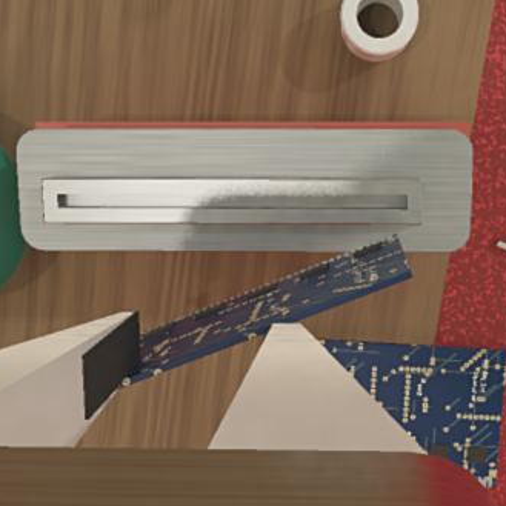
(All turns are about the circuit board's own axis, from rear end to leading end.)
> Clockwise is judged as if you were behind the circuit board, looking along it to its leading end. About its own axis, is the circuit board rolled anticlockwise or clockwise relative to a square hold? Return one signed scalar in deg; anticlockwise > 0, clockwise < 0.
22

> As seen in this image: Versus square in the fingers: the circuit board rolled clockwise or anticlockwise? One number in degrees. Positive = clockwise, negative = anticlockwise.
-22

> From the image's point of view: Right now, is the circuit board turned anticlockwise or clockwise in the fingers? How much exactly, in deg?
22° anticlockwise

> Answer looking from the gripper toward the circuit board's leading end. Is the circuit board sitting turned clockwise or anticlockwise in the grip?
Anticlockwise
